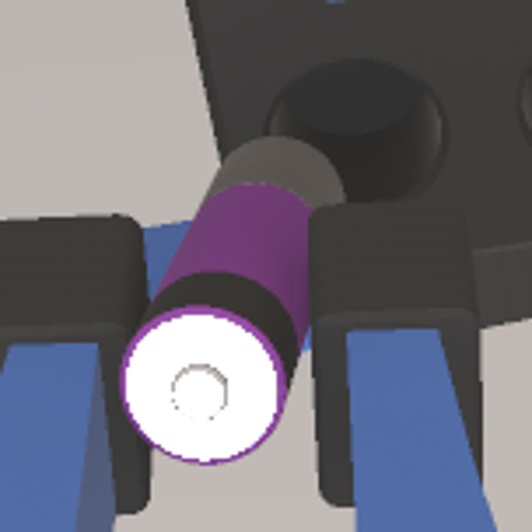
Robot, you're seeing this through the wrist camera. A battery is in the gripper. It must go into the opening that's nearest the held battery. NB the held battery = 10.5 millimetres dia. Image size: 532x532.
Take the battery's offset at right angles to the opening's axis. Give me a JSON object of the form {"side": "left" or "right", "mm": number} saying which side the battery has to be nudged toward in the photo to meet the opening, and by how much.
{"side": "right", "mm": 6}
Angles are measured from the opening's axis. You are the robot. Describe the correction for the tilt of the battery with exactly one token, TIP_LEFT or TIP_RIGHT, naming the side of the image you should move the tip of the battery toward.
TIP_LEFT
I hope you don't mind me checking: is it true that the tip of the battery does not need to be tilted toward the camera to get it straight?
No
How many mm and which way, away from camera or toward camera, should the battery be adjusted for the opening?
2 mm toward the camera.
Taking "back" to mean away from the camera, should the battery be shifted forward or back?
forward
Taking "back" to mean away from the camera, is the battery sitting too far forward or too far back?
too far back
